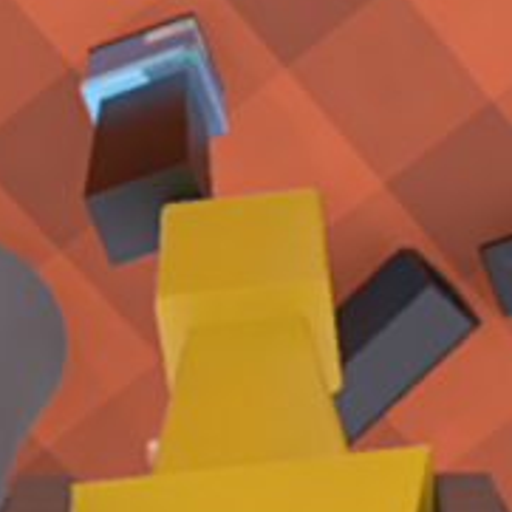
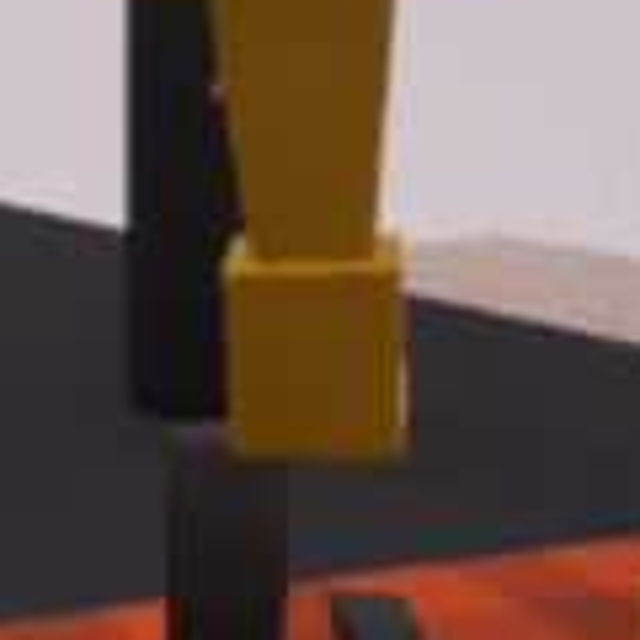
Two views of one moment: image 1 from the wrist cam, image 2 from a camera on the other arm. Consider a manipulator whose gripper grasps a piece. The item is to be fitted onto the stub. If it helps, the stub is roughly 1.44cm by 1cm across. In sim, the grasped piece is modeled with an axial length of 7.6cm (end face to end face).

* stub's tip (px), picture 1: [149, 215]
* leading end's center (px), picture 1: [246, 248]
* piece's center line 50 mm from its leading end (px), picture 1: [253, 495]
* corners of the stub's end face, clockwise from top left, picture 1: [82, 199], [188, 161], [215, 231], [110, 267]
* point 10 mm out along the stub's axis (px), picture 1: [148, 243]
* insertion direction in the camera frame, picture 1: [-0.04, -0.28, 0.96]
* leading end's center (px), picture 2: [319, 434]
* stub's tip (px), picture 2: [227, 432]
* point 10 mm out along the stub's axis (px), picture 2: [228, 353]
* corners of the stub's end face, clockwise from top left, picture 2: [166, 422], [280, 421], [290, 441], [172, 442]
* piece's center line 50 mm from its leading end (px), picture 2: [304, 19]
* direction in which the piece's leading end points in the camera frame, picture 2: [0.06, 0.93, 0.36]
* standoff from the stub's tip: 2 mm
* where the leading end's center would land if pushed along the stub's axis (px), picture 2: [319, 447]
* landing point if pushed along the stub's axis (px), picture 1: [246, 243]
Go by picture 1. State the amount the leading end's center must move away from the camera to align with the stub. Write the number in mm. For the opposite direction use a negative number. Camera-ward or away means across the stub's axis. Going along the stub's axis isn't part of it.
-5
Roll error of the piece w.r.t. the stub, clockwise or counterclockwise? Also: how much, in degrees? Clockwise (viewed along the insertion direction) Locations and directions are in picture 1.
clockwise, 12 degrees
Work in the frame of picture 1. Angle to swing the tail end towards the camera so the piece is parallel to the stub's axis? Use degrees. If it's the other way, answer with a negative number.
8
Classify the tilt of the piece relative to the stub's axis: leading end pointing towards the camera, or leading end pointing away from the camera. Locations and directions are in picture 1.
towards
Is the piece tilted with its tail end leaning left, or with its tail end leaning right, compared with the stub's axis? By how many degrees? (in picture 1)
left, 2 degrees
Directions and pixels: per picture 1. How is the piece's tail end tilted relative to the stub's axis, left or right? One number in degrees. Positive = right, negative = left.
-2
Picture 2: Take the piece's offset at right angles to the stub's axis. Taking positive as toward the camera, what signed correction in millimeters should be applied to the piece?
-7 mm
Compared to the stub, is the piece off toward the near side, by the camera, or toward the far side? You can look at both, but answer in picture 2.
Toward the near side, 7 mm.
